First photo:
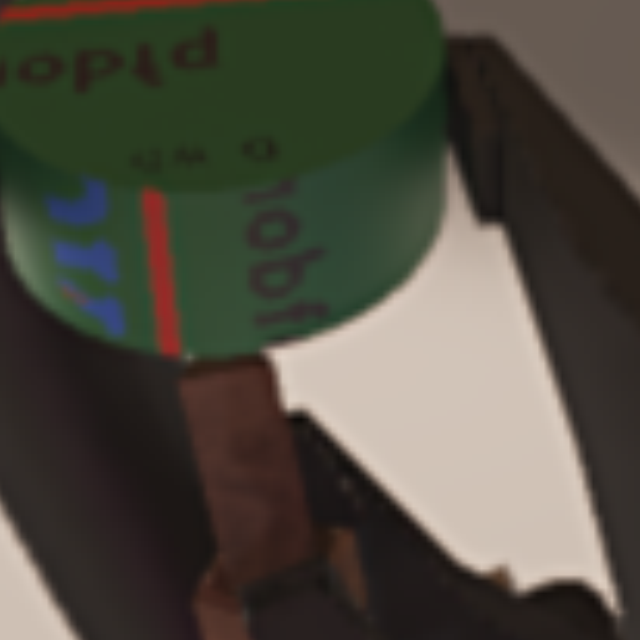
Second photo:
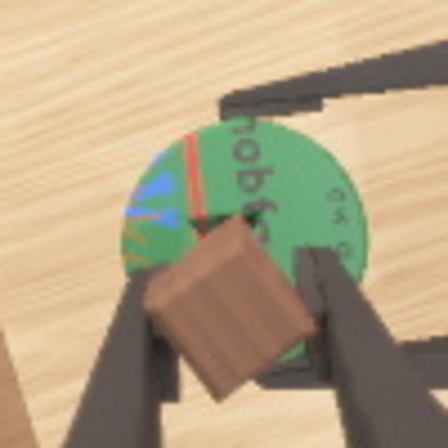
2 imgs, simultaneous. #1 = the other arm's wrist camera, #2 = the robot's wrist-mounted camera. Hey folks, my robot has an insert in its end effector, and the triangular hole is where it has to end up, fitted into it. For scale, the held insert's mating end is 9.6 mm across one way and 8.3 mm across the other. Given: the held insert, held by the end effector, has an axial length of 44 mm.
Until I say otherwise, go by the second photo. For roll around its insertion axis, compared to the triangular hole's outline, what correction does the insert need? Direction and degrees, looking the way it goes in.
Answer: Clockwise 30°

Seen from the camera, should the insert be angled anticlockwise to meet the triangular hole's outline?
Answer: No

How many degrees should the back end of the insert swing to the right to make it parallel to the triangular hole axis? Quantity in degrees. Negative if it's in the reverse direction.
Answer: -1

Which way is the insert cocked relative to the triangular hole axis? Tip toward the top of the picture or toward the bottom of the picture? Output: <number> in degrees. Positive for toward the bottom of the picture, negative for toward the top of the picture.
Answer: -6

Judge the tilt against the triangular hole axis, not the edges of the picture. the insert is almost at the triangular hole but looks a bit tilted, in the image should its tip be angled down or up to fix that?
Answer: its tip should be angled down.
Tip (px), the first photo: (225, 350)
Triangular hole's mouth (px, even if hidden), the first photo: (210, 183)
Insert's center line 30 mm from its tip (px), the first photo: (272, 558)
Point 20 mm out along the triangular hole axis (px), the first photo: (226, 347)
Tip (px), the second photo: (224, 246)
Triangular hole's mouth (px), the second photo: (227, 236)
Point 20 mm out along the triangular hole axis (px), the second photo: (228, 246)
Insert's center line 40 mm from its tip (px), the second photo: (230, 312)
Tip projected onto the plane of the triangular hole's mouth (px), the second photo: (223, 236)
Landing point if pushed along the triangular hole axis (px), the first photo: (208, 180)
